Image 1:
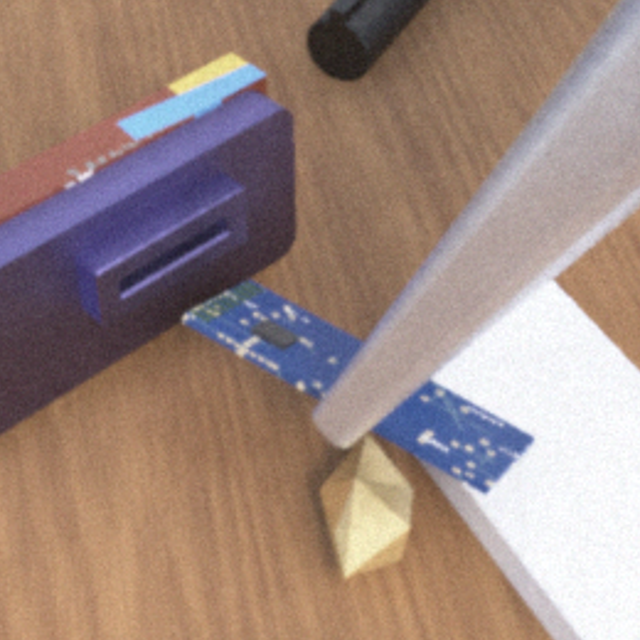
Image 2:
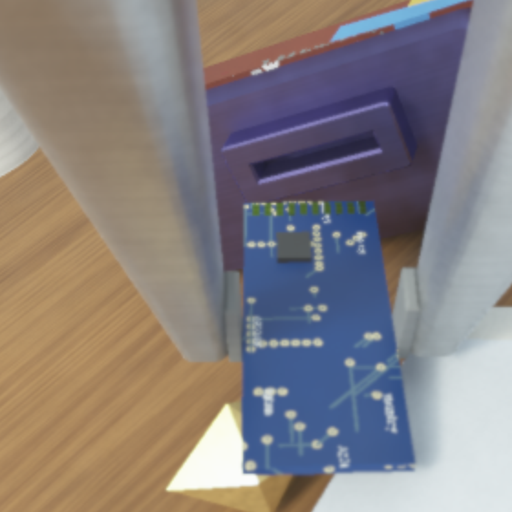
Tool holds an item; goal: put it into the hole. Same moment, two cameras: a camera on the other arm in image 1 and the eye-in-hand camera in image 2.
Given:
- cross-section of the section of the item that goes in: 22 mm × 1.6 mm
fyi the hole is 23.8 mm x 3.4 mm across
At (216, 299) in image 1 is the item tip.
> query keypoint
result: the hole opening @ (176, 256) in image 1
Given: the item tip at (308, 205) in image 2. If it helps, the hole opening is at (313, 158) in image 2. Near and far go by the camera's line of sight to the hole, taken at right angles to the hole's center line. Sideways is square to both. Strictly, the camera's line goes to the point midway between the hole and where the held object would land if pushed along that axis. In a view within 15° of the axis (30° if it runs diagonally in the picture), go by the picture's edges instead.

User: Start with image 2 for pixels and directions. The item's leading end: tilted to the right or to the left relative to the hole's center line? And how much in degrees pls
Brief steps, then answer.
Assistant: Leading end at (308, 205)
50 mm back along its center line: (324, 423)
If it were straight, that would be at (221, 408)
The difference has a component of 100.0 px to the right
At about 7.53 px/mm, that's 100.0 / 7.53 = 13.3 mm
Its rear end leans asin(13.3 / 50) = 15° that way, so its leading end points to the left
Final answer: left, 15°
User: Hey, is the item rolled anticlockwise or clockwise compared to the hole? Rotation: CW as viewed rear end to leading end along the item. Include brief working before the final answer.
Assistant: Across its leading end, its midline runs from (244, 206) to (373, 203)
Matched to the hole, that would run from (251, 227) to (368, 182)
So it's rolled about 24° clockwise
Final answer: clockwise
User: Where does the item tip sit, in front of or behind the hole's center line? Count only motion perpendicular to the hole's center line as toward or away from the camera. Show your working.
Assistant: Image 2: leading end at (308, 205), hole at (313, 158)
Image 1: leading end at (216, 299), hole at (176, 256)
Let g be the gap along the axis, d the offset away from image 2's camera, and s the offset to the right in image 2
s ≈ 2.6 mm
In image 2 it looks 7.6 mm out along the axis: 0.55 g + 0.84 d - 0.01 s = 7.6
In image 1 it looks 10.0 mm out along the axis: 0.8 g + 0.14 d + 0.59 s = 10.0
Solving: g = 10.2 mm, d = 2.4 mm
Final answer: behind
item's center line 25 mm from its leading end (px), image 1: (338, 368)
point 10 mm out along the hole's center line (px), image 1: (213, 284)
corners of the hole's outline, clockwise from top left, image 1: (121, 281), (227, 218), (228, 232), (123, 295)
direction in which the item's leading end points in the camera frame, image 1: [-0.83, -0.46, 0.31]
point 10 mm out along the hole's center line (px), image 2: (300, 187)
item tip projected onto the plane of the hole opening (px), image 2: (322, 174)
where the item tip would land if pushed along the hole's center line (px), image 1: (178, 270)
